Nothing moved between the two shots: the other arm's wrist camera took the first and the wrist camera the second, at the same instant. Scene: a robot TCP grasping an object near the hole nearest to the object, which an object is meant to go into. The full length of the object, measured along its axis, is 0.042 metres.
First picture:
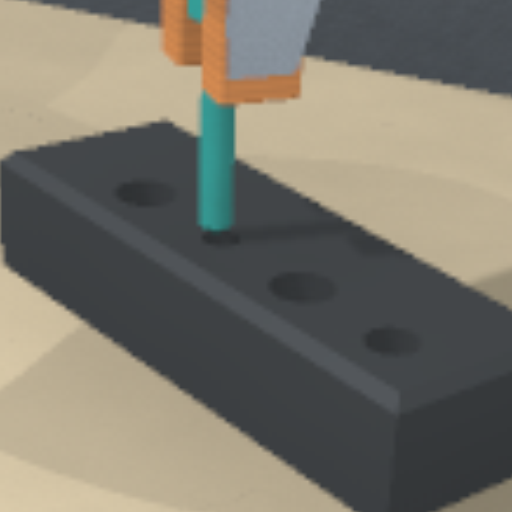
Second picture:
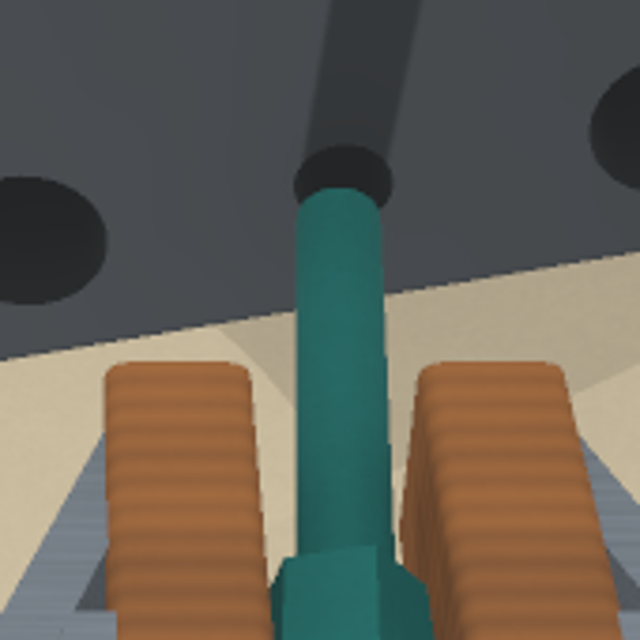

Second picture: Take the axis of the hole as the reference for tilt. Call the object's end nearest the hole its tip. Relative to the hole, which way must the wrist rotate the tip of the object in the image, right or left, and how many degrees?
Left, 3 degrees

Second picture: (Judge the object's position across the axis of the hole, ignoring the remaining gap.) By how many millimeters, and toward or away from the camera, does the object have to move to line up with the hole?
0.8 mm toward the camera.

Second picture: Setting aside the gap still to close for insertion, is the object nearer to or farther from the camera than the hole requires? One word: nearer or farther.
farther
